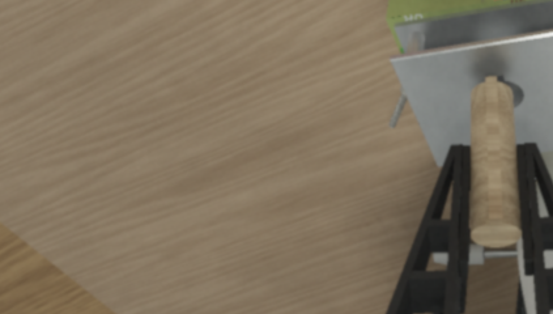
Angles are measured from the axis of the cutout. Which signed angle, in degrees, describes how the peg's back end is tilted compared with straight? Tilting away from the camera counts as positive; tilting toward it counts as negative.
+2.3°

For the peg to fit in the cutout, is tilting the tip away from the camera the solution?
Yes

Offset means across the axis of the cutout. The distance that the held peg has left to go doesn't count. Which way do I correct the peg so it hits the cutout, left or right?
right

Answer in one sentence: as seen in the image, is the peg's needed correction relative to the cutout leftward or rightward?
Its needed correction is rightward.

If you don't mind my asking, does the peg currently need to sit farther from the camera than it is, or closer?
farther

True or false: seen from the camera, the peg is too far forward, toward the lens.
True

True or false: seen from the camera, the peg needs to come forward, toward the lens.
False

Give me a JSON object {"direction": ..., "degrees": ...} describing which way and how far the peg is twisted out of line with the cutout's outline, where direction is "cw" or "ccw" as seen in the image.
{"direction": "cw", "degrees": 10.9}

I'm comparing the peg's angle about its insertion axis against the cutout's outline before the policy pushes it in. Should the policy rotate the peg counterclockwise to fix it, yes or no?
Yes.

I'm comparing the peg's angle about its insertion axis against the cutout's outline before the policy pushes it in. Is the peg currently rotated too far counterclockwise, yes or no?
No.
